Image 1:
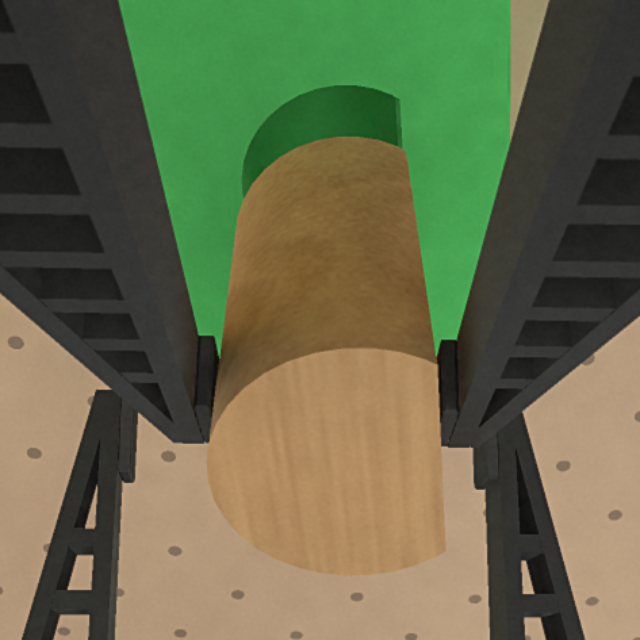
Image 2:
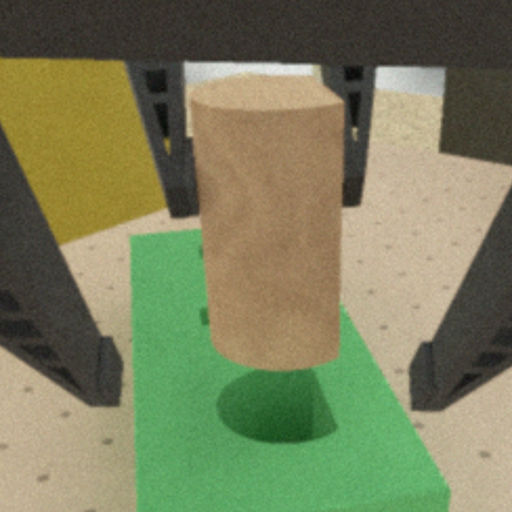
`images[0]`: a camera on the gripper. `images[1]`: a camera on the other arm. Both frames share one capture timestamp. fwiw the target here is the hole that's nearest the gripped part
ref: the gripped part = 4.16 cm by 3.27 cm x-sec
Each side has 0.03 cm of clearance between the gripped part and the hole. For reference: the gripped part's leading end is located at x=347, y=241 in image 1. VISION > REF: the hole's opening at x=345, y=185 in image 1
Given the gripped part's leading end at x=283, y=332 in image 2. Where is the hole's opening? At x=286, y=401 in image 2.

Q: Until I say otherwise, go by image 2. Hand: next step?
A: It's lined up and straight, so push it straight in.
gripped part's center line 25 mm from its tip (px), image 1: x=350, y=314
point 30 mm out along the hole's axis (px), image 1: x=348, y=259
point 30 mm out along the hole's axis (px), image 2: x=283, y=313
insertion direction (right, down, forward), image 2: [0.03, 0.84, 0.54]
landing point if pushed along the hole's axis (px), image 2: x=285, y=401
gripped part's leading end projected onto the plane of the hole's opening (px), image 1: x=345, y=184
